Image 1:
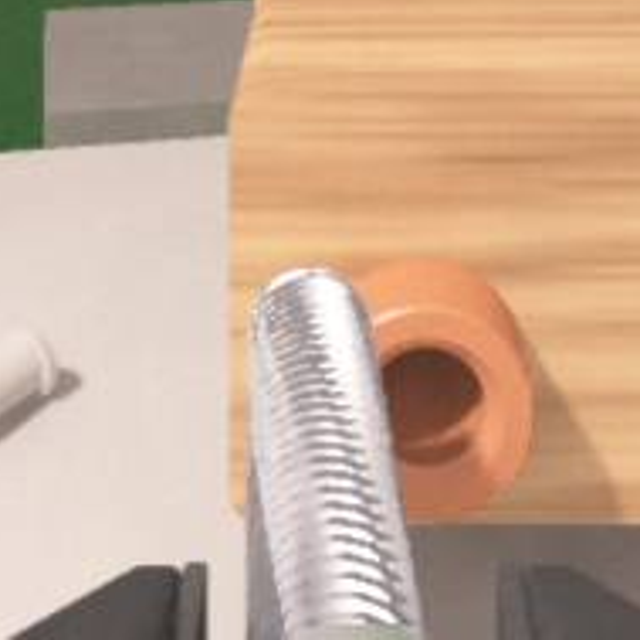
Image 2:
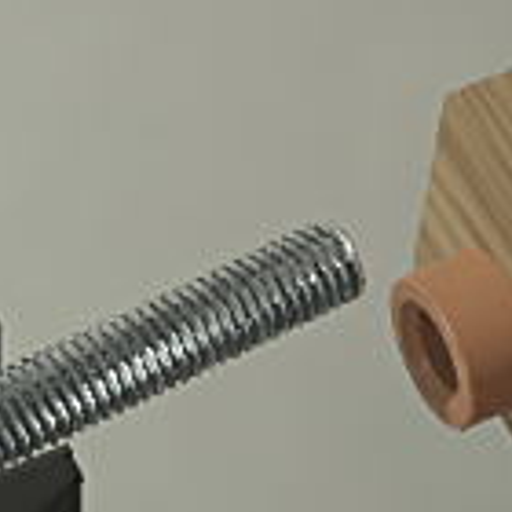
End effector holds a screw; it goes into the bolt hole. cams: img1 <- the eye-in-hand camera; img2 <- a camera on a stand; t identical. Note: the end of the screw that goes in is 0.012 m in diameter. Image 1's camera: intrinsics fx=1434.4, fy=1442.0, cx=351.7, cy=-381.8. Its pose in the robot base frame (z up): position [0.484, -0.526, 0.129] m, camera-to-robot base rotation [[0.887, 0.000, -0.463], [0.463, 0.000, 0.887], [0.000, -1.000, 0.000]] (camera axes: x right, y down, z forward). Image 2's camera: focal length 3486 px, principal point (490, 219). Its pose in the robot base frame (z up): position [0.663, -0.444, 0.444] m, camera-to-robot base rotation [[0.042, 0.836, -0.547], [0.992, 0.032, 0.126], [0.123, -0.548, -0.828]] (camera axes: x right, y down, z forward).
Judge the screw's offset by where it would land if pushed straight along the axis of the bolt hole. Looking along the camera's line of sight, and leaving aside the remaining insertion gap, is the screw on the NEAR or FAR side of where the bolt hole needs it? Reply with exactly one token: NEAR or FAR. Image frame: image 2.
NEAR
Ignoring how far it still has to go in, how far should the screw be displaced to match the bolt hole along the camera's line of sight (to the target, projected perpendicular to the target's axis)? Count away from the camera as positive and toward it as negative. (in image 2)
+6.4 mm
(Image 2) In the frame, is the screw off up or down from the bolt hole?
up
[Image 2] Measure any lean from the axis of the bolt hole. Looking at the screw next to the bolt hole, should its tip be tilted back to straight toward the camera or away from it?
Its tip should be tilted back toward the camera.
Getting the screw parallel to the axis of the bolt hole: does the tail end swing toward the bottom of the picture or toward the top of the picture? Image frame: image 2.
Up
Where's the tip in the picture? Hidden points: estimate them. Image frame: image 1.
(308, 327)
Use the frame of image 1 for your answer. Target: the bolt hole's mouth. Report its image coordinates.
(427, 416)
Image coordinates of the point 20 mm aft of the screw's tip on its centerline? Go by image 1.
(318, 440)
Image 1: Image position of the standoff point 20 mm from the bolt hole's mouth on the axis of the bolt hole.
(439, 543)
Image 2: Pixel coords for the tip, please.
(342, 257)
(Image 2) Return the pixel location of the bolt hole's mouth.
(429, 355)
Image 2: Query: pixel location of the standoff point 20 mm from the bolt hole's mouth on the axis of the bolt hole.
(297, 411)
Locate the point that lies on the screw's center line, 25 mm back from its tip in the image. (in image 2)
(178, 335)
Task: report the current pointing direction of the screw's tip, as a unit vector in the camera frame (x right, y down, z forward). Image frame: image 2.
[0.82, -0.39, 0.42]
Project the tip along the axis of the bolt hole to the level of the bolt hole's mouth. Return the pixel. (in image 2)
(396, 235)
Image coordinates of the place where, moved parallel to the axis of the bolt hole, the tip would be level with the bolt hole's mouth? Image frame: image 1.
(311, 287)
